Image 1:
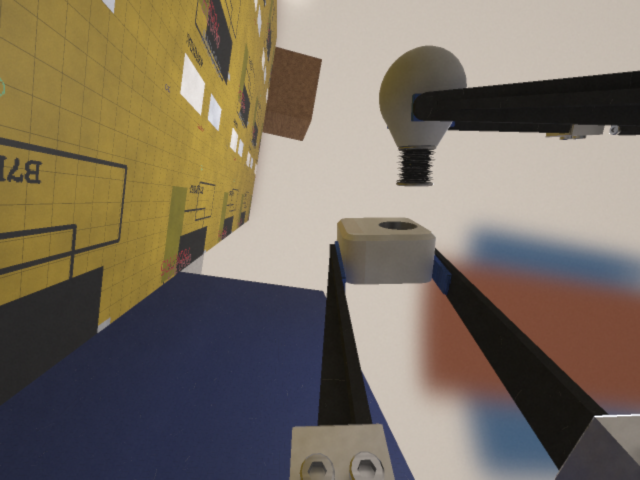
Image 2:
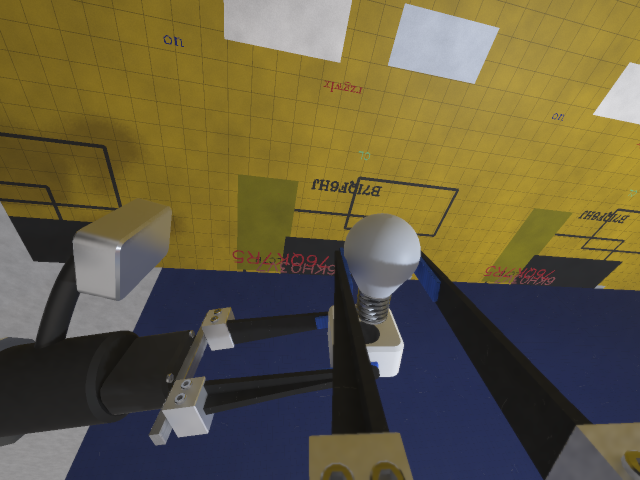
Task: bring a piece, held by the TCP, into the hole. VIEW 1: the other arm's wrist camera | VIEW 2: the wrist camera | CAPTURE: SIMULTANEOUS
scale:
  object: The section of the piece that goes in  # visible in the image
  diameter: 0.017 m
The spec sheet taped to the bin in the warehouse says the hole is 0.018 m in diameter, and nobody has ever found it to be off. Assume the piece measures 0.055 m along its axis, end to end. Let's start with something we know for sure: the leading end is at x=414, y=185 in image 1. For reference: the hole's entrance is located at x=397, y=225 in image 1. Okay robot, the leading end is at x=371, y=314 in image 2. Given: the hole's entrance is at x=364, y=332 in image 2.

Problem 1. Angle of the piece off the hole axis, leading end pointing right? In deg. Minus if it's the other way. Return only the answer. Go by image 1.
0
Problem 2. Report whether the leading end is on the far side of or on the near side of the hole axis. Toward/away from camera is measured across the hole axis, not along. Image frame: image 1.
far side
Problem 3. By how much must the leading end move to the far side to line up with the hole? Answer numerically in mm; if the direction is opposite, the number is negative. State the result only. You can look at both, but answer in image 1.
-2.8
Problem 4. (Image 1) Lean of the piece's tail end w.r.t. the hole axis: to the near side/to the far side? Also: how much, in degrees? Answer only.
far side, 1 degree
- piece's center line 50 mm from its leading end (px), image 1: x=422, y=63
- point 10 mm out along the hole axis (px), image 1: x=399, y=204
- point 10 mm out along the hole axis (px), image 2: x=365, y=318
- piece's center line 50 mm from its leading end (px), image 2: x=384, y=226
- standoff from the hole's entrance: 18.6 mm
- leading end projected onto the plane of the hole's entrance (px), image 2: x=367, y=340
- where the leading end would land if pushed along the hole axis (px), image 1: x=410, y=224
